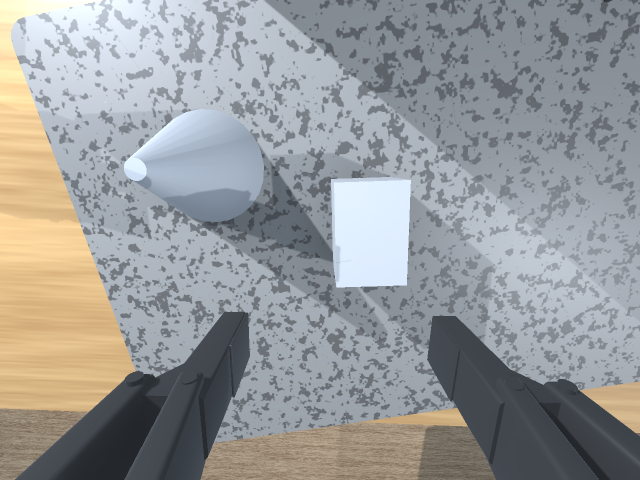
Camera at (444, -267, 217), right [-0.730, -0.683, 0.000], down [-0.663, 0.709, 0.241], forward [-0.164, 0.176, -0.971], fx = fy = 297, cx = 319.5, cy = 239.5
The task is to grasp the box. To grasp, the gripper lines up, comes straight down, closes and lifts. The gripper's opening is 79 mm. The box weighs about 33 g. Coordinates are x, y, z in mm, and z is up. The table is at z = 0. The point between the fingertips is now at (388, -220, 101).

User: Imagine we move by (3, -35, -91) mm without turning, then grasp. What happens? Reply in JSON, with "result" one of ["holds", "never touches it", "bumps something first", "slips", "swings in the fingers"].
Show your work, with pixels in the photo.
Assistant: Open fingertips: (306, 229) and (417, 231)
Their height above the table: 10 mm
Way in: clear.
The fingers overlap it by 38 mm from their tips.
Width at the pads: 43 mm
Once gripped, the pads press on it head-on.
Weight: about 33 g
Center of mass: (365, 227), 5 mm horizontally from the middle of where it's gripped
The pads can hold that.
Answer: {"result": "holds"}
